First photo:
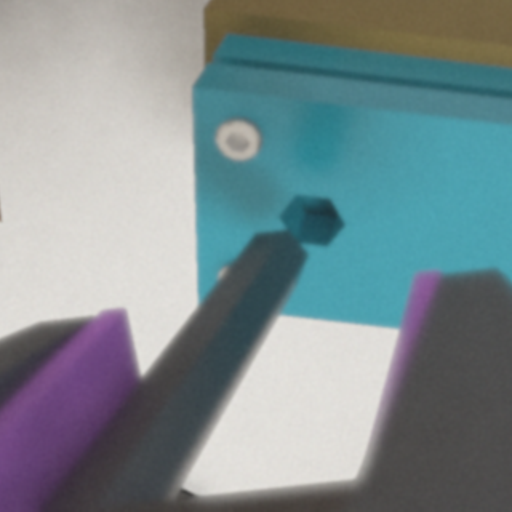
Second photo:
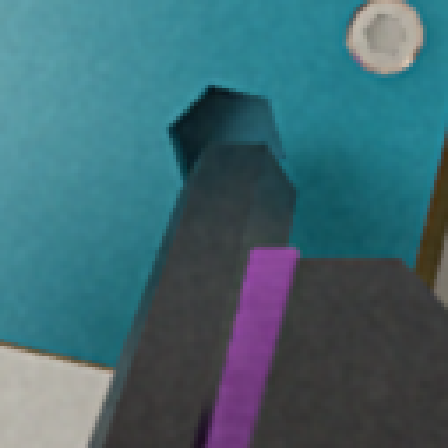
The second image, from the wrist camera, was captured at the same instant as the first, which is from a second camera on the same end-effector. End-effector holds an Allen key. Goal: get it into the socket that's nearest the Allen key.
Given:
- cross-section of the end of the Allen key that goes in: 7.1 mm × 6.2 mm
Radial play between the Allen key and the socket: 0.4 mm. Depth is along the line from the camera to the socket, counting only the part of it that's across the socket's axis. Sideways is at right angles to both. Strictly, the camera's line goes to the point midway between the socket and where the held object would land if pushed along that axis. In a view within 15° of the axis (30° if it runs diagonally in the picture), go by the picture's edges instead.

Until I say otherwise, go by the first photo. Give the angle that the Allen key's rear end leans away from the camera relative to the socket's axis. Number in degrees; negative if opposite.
-15

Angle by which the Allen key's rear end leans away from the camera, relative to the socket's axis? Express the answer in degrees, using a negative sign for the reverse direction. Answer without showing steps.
-15
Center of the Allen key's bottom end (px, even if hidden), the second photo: (238, 190)

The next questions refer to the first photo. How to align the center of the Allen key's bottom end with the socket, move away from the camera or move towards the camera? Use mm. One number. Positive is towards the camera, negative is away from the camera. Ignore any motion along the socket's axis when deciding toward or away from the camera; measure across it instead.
-1.6

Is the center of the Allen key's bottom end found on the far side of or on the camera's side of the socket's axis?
Camera's side
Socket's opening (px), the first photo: (312, 220)
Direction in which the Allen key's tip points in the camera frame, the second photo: [0.02, -0.21, 0.98]
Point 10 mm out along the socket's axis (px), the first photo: (294, 271)
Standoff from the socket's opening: 10.6 mm

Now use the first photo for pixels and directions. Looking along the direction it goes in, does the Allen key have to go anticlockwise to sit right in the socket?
No

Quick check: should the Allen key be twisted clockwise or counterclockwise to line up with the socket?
clockwise
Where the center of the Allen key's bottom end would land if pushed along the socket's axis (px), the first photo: (297, 204)
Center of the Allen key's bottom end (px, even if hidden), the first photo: (277, 256)
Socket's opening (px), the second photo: (226, 142)
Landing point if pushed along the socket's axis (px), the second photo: (245, 180)
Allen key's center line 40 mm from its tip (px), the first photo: (151, 445)

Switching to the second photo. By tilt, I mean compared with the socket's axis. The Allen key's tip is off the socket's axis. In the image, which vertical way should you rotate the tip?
Down

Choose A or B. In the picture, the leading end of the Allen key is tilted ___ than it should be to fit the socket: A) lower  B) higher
B

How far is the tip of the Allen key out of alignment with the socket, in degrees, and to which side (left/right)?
3 degrees, right

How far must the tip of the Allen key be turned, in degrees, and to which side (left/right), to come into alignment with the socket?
3 degrees, left
